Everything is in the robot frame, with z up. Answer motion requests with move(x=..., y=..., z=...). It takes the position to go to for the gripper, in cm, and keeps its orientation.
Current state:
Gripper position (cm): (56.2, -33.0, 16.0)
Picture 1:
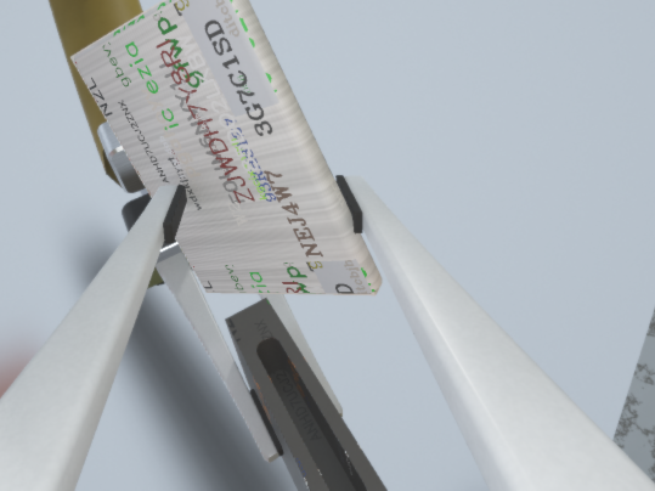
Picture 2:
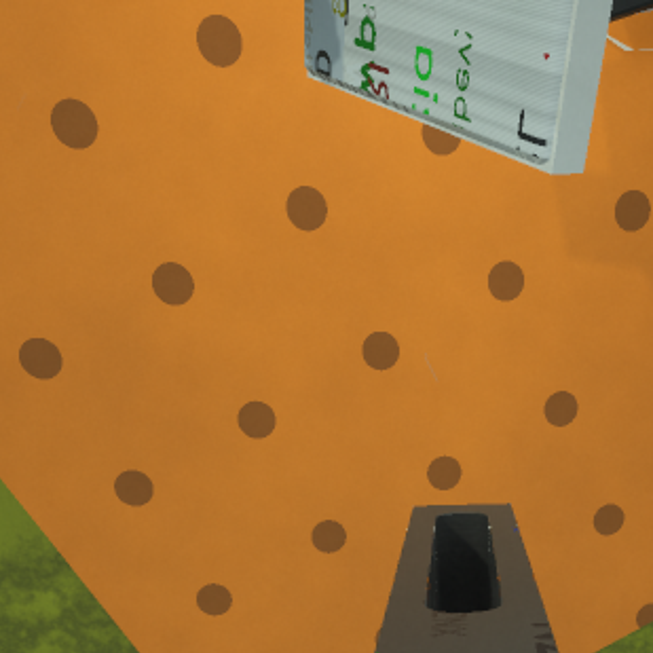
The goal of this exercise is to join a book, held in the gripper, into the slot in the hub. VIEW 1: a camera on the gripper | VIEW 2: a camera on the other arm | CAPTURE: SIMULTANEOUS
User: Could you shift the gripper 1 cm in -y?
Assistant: move(x=56.2, y=-34.0, z=16.0)
